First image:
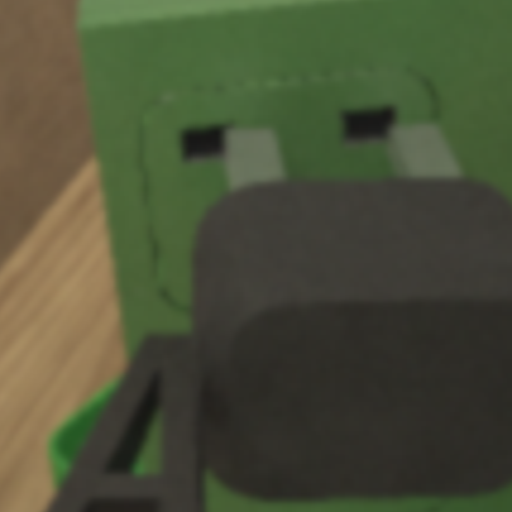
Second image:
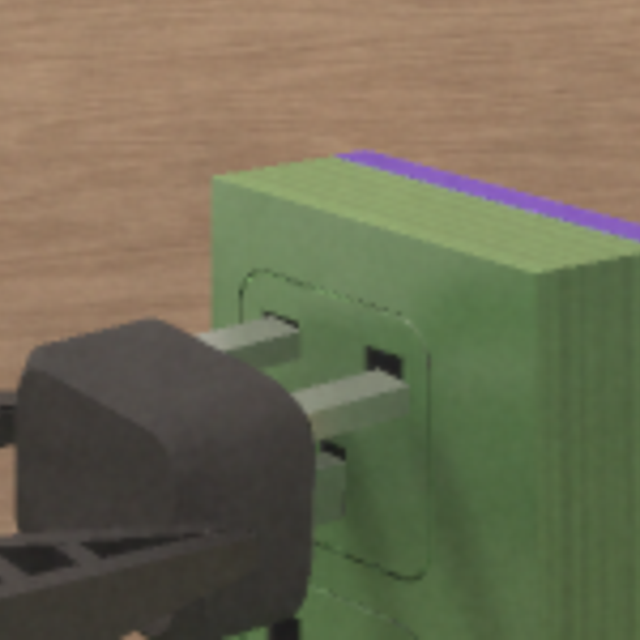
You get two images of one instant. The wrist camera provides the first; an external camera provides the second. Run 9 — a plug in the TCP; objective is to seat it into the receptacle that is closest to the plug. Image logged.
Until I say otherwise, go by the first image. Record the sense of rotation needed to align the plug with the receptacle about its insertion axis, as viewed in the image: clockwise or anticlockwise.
anticlockwise
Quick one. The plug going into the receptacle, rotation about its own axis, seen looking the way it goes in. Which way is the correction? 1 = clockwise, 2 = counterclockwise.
2
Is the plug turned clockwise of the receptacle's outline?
Yes.
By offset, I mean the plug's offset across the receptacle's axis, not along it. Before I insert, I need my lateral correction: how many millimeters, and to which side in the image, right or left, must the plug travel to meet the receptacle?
4.2 mm, left
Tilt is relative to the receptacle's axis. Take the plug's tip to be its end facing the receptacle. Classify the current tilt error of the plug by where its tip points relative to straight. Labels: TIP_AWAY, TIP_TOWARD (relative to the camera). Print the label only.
TIP_TOWARD
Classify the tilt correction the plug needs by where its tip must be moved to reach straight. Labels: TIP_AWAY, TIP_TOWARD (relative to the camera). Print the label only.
TIP_AWAY
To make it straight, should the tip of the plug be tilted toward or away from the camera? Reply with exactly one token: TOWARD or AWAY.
AWAY
